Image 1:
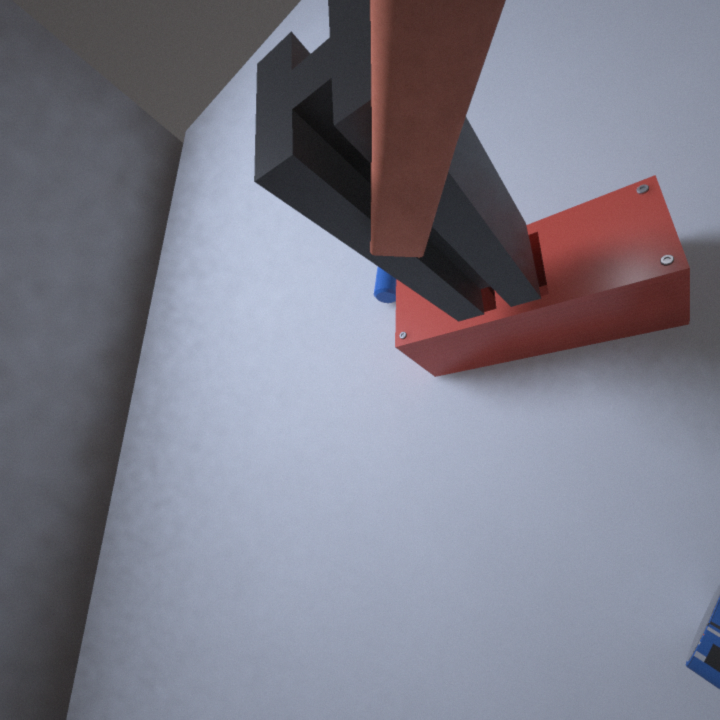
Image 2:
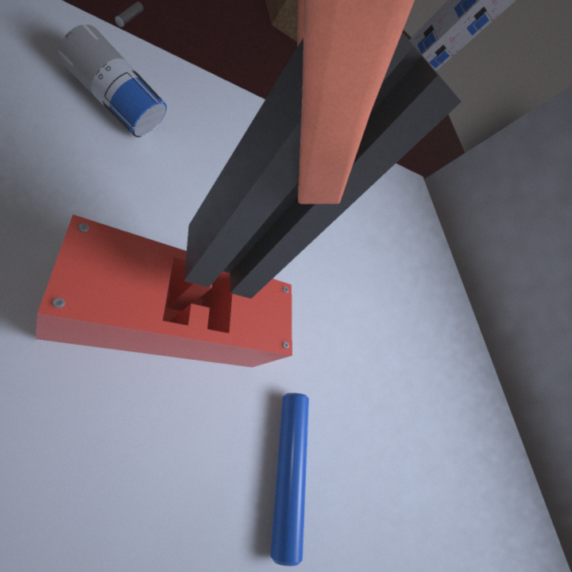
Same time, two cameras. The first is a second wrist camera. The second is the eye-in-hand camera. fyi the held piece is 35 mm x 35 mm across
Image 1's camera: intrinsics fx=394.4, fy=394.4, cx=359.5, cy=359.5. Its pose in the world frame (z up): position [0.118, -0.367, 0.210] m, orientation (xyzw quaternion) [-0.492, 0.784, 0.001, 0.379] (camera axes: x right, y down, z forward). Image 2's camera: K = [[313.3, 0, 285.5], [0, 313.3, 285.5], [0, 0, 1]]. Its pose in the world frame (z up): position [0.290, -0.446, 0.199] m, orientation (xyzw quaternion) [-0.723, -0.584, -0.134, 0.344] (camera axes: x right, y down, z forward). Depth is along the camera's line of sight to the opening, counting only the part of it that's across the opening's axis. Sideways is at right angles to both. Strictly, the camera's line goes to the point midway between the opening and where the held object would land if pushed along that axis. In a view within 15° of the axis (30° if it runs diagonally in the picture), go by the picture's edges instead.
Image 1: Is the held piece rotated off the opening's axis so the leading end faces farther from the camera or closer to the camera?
farther
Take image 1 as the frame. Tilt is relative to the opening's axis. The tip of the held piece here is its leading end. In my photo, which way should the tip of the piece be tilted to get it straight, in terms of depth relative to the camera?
Toward the camera
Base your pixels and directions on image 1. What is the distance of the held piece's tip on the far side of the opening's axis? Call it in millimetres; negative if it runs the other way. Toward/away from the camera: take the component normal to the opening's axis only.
-11.3
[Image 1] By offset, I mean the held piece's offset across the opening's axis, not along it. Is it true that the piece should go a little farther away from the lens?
Yes
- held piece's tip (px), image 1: (491, 273)
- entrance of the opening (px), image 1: (503, 274)
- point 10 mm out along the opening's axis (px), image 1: (496, 263)
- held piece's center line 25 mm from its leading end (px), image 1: (469, 250)
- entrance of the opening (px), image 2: (201, 295)
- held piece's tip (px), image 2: (219, 261)
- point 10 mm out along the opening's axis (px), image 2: (209, 289)
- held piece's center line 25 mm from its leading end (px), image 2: (244, 231)
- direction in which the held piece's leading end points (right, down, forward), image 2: [-0.58, 0.51, 0.64]
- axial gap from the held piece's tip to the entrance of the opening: 19.2 mm
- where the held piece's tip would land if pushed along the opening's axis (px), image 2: (204, 275)
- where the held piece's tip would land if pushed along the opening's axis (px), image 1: (505, 295)
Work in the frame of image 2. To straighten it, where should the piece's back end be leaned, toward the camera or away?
It should be leaned toward the camera.
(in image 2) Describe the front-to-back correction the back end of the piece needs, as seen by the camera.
Leaning toward the camera
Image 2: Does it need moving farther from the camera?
No.
